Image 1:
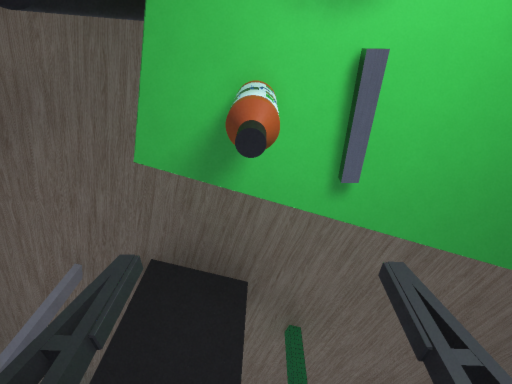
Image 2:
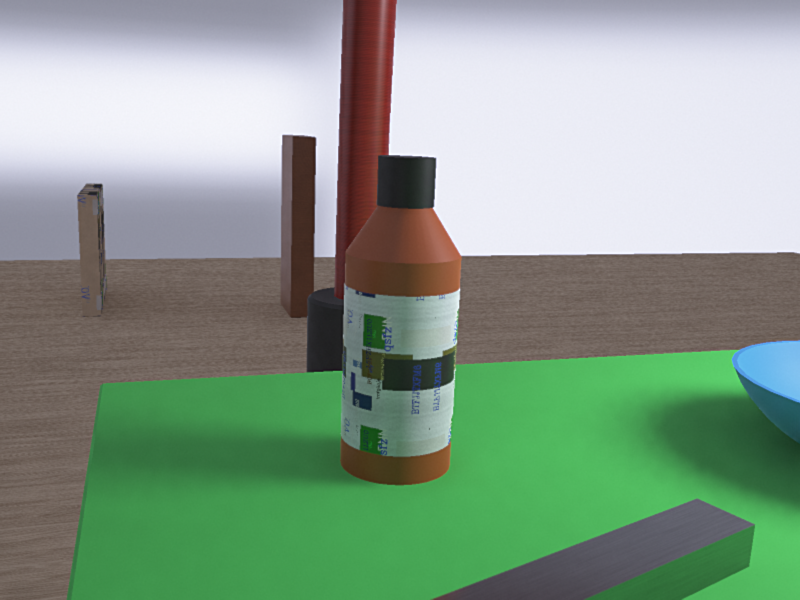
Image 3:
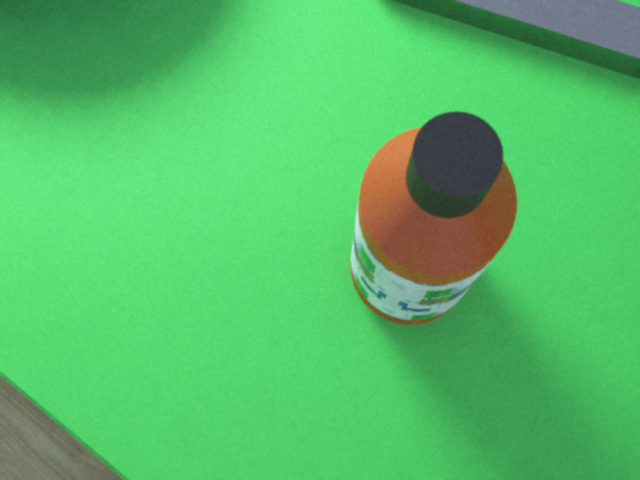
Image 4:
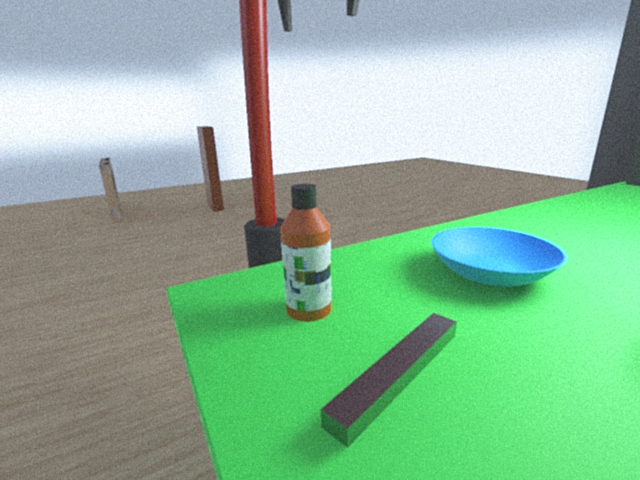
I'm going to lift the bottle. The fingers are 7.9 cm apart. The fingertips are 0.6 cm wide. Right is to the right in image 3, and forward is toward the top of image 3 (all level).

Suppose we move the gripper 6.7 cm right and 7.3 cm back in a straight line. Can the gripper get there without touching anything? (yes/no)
yes
